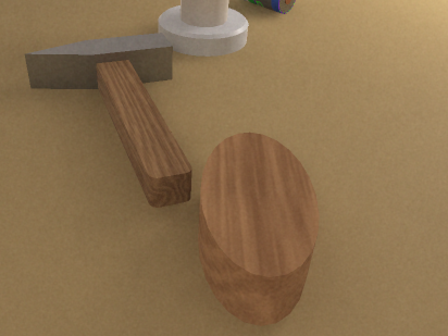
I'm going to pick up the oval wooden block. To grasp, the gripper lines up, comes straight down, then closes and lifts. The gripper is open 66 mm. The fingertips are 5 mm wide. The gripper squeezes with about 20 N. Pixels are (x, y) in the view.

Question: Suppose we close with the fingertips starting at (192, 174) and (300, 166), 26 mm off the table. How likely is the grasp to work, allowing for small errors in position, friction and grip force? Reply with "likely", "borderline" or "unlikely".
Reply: likely
